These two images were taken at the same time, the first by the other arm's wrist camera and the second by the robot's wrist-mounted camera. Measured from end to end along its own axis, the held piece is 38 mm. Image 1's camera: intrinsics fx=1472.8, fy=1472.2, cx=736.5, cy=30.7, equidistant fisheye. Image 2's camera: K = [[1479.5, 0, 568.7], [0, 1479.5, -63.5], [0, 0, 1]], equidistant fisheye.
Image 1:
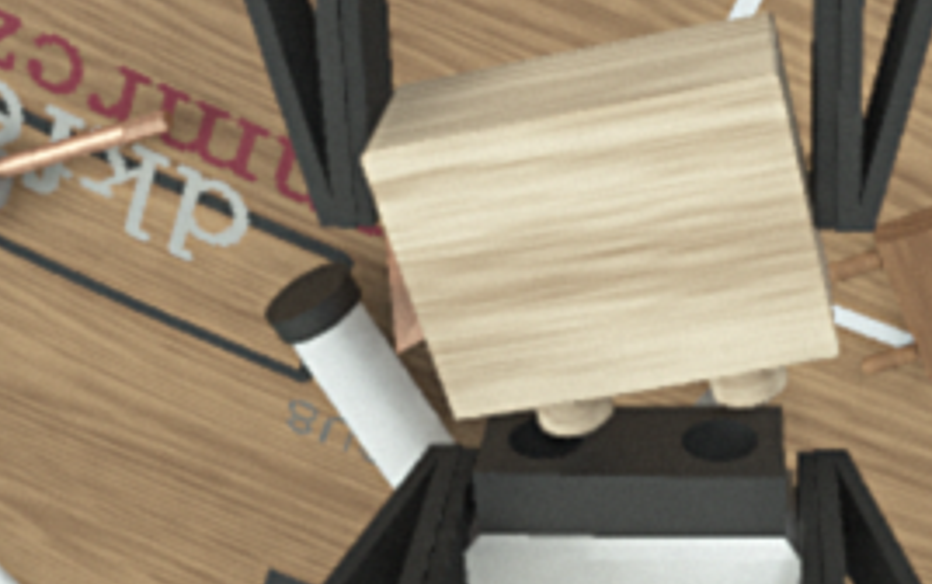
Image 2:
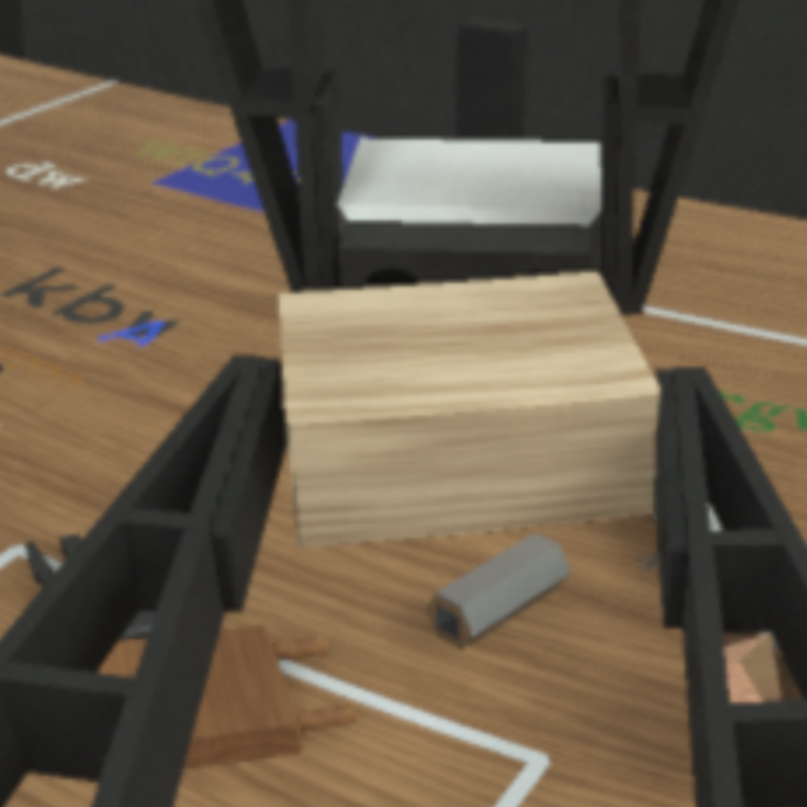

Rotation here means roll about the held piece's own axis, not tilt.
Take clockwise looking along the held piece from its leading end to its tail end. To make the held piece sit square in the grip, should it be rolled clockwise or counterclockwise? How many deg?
0 deg
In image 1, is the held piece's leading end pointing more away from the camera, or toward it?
Away
